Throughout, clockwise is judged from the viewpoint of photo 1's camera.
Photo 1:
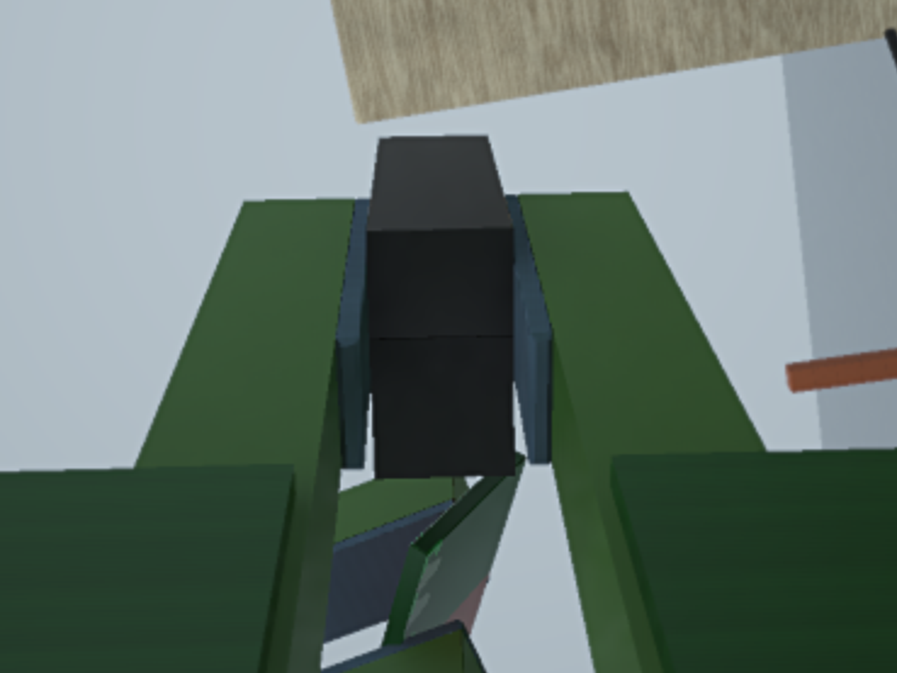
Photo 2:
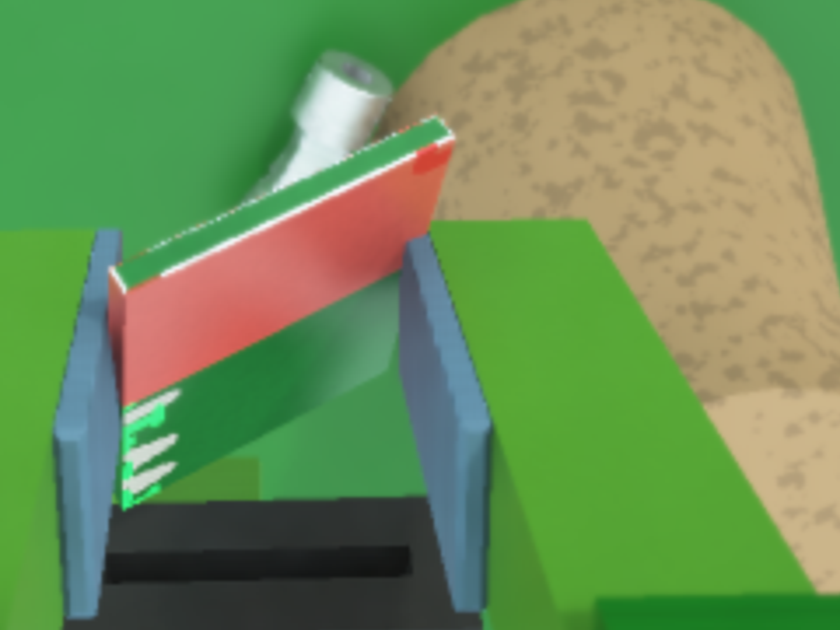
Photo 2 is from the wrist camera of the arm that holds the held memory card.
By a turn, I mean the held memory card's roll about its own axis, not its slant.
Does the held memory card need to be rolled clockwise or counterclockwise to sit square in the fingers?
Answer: counterclockwise
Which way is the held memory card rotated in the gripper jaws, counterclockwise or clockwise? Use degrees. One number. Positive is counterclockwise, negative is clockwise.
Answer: -30.2
